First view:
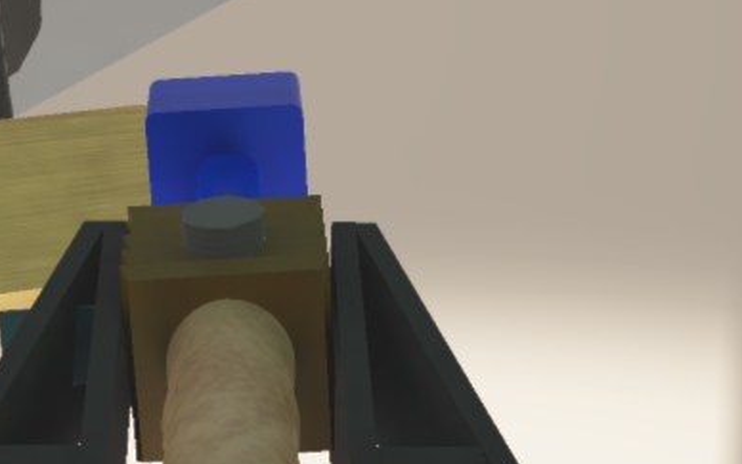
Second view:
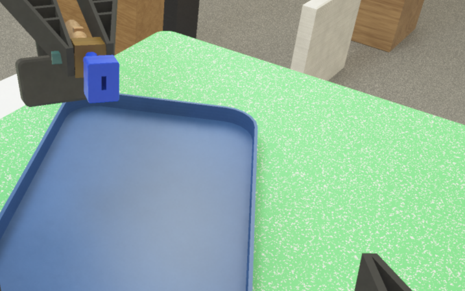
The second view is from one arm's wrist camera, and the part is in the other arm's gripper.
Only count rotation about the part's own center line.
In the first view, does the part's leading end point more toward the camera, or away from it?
Away
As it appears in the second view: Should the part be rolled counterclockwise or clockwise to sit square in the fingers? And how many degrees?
Counterclockwise, 4 deg
